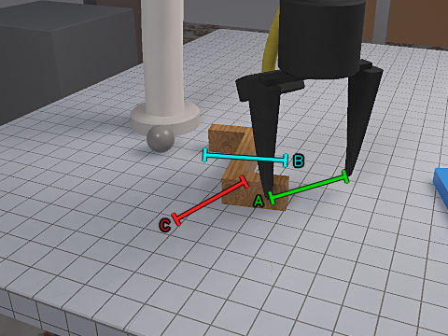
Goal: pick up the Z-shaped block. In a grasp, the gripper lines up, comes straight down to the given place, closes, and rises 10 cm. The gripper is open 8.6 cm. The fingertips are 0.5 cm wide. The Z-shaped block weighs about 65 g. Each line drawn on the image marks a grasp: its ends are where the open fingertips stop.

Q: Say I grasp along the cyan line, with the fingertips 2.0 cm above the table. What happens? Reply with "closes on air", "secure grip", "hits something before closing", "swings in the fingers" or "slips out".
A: secure grip
